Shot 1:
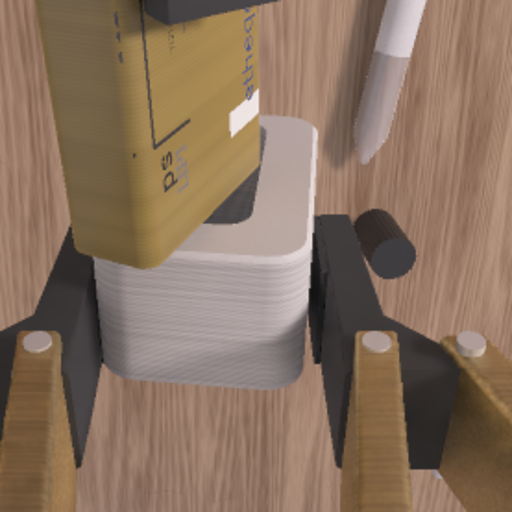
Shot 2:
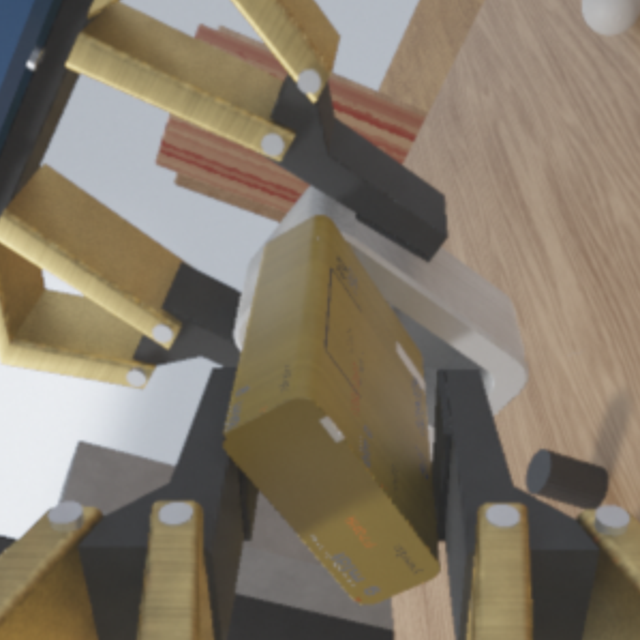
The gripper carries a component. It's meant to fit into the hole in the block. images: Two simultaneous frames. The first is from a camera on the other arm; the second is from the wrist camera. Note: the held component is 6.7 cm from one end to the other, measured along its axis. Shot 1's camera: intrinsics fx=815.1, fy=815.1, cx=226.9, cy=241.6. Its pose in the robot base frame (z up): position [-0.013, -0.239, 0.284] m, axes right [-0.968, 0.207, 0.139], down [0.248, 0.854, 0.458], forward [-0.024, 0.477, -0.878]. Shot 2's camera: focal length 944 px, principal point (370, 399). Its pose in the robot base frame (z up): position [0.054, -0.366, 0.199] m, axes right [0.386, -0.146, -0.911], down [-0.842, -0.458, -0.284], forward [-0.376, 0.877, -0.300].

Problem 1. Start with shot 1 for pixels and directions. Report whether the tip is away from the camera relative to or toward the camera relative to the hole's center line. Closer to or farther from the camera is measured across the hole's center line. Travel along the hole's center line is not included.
Toward
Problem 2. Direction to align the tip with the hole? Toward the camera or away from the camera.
Away
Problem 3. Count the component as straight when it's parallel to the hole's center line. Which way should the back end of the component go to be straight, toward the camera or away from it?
Away from the camera, by 2°.
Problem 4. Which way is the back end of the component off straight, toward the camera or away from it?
Toward the camera, by 2°.
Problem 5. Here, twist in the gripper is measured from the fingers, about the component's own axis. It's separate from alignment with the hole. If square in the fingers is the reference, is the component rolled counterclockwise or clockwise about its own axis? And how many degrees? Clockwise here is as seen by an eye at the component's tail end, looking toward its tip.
Counterclockwise, 32°
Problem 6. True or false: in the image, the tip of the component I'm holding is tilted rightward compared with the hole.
True
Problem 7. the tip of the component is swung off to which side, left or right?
right
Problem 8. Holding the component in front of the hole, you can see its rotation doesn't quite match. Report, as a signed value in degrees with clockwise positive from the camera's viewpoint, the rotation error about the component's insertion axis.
+20 degrees
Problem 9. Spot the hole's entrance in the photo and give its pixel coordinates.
(209, 166)
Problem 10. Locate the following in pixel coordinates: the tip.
(174, 201)
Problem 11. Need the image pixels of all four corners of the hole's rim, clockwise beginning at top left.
(178, 119), (268, 124), (249, 226), (135, 219)
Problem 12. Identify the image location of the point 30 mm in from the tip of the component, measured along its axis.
(161, 42)
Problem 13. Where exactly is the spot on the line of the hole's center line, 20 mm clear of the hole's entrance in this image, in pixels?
(209, 71)
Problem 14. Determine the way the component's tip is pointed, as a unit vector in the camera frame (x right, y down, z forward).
[0.04, 0.84, 0.54]
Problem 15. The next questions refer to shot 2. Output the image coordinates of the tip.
(345, 307)
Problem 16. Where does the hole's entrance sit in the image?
(397, 358)
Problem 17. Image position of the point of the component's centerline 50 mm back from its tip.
(339, 445)
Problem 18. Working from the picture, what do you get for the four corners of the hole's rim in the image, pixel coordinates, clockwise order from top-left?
(344, 271), (503, 381), (444, 435), (287, 335)
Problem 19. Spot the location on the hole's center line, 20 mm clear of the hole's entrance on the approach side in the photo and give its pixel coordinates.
(400, 412)
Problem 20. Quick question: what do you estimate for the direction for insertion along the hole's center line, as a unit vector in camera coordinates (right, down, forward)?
[-0.01, -0.60, 0.80]
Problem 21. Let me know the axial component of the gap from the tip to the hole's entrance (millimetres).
1.3 mm
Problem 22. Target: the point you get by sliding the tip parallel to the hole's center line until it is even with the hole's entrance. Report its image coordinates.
(345, 304)
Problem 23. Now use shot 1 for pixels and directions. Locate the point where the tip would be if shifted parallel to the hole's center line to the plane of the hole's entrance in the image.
(174, 207)
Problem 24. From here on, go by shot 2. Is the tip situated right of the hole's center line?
No
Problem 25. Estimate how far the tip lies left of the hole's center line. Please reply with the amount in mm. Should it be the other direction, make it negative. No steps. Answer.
11.5
